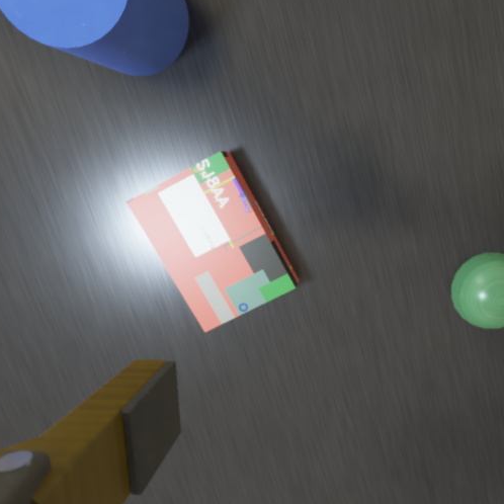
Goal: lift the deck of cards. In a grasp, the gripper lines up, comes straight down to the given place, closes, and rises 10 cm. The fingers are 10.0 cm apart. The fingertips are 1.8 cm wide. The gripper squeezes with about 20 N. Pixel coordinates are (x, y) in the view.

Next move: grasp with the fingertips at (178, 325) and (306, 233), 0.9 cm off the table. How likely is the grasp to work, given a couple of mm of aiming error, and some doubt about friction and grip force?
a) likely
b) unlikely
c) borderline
a
